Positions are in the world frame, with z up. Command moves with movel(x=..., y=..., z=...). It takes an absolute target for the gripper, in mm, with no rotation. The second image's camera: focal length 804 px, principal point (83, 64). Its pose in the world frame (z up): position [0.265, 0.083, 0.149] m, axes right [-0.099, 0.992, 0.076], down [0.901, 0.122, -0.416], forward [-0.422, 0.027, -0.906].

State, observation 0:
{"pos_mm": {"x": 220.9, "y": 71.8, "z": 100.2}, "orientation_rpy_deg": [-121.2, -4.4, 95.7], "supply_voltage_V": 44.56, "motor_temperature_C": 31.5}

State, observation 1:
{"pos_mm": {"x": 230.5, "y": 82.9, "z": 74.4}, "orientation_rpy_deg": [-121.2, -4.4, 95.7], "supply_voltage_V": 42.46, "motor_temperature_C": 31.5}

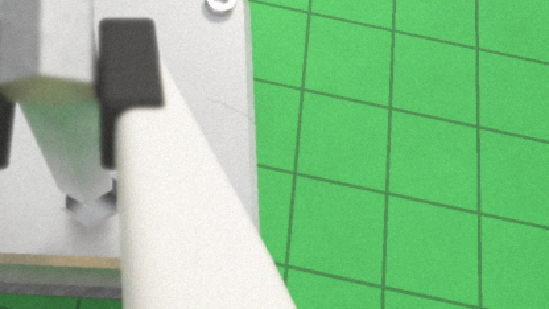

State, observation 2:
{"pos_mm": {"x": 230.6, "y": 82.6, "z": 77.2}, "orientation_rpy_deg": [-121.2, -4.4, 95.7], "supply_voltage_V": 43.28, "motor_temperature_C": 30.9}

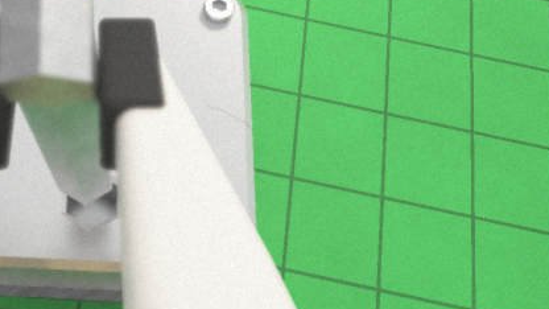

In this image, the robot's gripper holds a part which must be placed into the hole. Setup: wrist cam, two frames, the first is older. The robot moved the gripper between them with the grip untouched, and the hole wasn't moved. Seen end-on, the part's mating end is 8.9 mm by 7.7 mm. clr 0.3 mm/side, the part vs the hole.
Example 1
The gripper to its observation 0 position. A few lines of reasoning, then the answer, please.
Now at {"x": 230.6, "y": 82.6, "z": 77.2}
Move by {"x": -9.7, "y": -10.8, "z": 23.0}
x: 230.6 - 9.7 = 220.9
y: 82.6 - 10.8 = 71.8
z: 77.2 + 23.0 = 100.2
Answer: movel(x=220.9, y=71.8, z=100.2)
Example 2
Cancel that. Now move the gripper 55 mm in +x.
movel(x=285.6, y=82.6, z=77.2)
